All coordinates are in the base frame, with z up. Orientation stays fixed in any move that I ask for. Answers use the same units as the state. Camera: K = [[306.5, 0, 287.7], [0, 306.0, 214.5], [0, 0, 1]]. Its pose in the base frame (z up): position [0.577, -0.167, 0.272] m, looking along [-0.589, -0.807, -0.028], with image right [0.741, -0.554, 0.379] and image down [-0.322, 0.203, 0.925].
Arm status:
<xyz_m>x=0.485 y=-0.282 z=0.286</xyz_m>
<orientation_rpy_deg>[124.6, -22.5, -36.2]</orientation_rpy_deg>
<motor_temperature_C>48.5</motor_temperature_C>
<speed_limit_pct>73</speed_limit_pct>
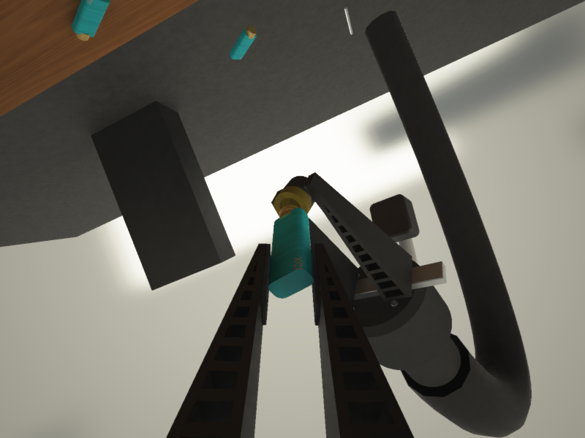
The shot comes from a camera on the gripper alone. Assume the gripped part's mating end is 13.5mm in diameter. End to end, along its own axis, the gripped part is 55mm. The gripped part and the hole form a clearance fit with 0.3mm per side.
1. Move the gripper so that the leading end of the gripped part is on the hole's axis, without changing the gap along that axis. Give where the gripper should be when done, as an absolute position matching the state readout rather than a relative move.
x=0.481 y=-0.282 z=0.285
